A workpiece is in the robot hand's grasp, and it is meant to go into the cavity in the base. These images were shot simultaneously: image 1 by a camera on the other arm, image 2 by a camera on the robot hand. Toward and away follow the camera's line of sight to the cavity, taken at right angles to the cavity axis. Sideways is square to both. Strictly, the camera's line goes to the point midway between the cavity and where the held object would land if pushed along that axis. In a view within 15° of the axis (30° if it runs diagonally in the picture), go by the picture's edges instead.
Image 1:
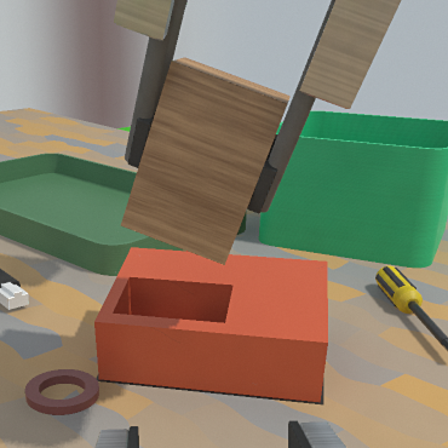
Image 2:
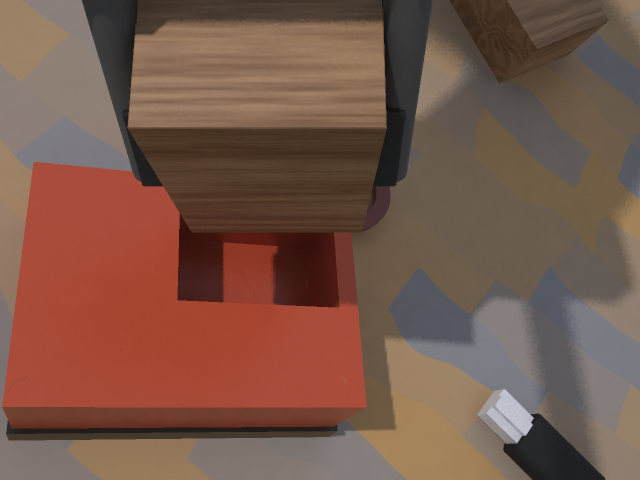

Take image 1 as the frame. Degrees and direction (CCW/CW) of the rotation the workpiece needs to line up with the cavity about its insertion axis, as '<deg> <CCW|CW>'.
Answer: 2 CCW
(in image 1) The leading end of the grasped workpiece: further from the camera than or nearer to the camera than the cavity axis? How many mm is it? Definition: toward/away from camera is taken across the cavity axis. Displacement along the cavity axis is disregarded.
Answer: nearer, 6 mm
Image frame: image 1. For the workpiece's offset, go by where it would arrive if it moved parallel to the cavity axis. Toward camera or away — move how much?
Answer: 6 mm away from the camera.
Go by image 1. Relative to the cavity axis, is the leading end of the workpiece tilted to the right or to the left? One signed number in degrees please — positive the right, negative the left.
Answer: -19
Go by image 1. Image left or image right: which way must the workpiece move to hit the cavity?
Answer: Image left
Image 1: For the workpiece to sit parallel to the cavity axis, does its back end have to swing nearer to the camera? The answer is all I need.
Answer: yes
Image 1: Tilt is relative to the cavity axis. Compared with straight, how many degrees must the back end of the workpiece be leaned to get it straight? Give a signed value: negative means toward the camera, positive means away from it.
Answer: -6°
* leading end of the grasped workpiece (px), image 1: (178, 235)
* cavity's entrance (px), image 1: (174, 298)
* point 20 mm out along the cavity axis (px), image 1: (174, 257)
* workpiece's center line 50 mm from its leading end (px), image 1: (221, 114)
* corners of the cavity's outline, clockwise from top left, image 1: (129, 276), (233, 285), (225, 323), (112, 313)
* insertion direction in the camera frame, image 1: [0.02, 0.84, 0.55]
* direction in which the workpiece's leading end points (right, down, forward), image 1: [-0.30, 0.85, 0.44]
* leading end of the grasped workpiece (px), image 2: (277, 182)
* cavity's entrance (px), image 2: (259, 253)
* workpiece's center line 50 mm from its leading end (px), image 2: (264, 91)
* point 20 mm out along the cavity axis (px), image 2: (276, 224)
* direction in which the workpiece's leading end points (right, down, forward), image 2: [0.00, 0.27, 0.96]
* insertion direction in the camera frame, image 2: [-0.29, 0.41, 0.86]
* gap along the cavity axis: 33 mm
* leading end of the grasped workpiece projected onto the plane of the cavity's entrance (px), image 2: (250, 235)
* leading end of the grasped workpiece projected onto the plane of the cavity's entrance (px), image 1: (178, 305)
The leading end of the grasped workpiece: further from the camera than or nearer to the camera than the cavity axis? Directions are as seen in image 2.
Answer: further
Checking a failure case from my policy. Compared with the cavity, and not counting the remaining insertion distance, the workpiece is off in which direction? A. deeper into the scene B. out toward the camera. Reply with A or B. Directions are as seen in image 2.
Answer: A
